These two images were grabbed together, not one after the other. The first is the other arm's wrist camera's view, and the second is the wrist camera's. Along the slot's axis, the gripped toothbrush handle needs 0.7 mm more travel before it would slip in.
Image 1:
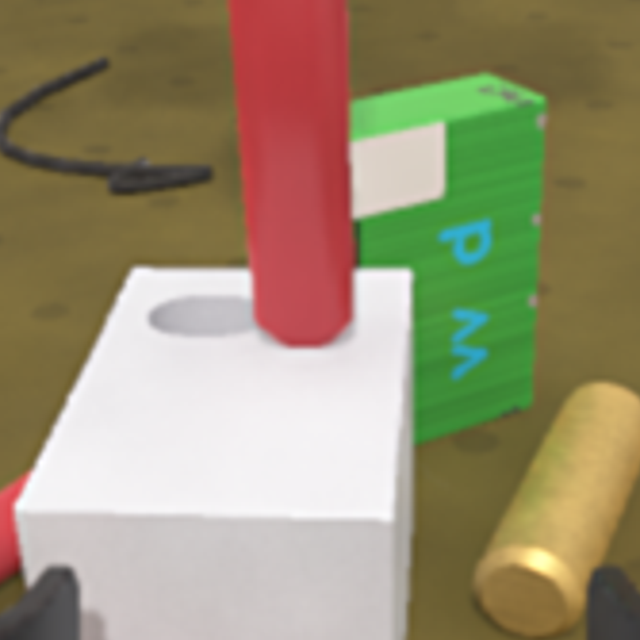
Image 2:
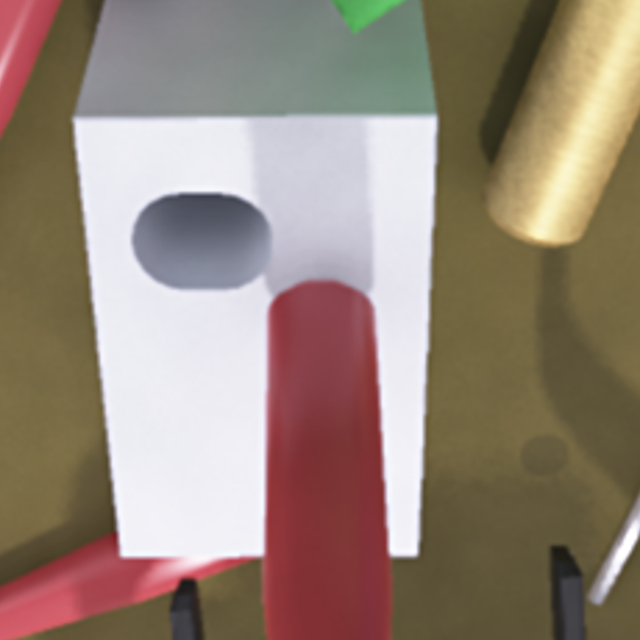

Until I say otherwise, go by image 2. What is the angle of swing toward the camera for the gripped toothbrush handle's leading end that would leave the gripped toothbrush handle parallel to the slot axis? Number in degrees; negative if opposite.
-9
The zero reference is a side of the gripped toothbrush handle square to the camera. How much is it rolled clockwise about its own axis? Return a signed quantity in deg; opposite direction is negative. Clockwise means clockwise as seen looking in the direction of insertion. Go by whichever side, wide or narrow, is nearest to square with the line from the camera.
1
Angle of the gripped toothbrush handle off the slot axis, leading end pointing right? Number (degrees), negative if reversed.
-1
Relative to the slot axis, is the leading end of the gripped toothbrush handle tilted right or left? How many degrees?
1 deg left
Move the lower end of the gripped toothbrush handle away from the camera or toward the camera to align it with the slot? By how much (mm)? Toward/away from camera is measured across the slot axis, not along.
7 mm toward
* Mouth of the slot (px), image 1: [208, 315]
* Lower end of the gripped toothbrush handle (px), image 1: [305, 336]
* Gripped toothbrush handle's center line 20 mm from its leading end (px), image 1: [299, 218]
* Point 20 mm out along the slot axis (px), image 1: [198, 192]
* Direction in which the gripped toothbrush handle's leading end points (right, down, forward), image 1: [0.03, 0.78, 0.63]
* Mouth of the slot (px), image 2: [202, 242]
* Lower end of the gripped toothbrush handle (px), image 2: [320, 298]
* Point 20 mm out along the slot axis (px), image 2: [194, 319]
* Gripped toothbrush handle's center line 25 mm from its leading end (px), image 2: [323, 423]
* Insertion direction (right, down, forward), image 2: [-0.01, -0.65, 0.76]
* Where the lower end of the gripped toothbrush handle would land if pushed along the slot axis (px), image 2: [320, 295]
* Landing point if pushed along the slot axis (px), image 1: [305, 340]
